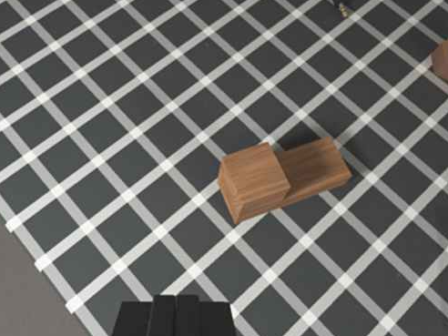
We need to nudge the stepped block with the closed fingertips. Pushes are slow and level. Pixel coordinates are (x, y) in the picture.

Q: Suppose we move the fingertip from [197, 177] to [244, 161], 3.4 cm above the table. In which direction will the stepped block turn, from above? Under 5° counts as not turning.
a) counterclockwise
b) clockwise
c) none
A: b
